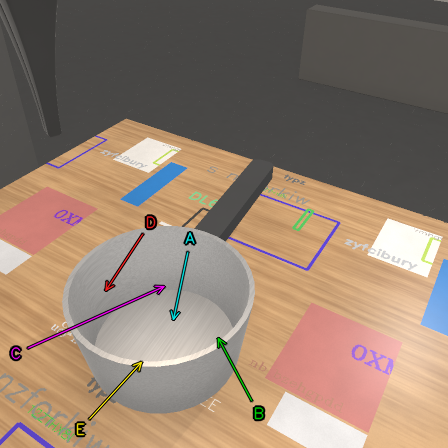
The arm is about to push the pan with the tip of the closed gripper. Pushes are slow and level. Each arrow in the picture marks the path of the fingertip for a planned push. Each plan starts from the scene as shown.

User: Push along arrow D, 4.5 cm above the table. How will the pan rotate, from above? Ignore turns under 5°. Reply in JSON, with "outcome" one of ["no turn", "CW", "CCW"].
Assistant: {"outcome": "CCW"}

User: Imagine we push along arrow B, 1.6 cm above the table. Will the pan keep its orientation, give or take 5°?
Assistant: No
